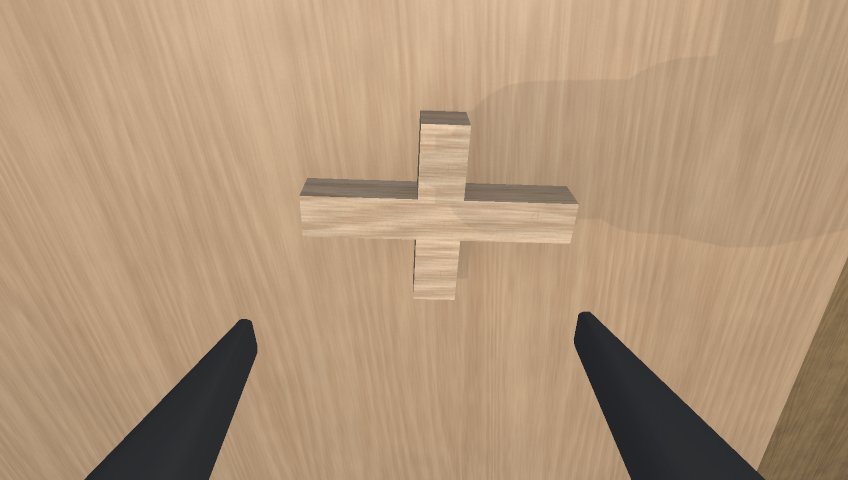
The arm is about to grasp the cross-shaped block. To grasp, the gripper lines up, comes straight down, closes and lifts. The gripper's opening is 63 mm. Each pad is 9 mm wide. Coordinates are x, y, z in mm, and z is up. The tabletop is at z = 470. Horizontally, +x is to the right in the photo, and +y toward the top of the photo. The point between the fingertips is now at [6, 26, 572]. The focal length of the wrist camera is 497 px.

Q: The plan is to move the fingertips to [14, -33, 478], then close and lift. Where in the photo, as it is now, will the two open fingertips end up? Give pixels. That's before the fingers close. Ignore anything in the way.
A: [359, 291] and [509, 288]

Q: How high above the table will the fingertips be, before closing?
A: 8 mm

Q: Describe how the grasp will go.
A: It's held firmly, and lifts cleanly.

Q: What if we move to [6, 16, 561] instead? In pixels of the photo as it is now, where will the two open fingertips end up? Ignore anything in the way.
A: [275, 334] and [555, 328]

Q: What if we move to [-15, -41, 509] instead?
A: [274, 359] and [443, 355]
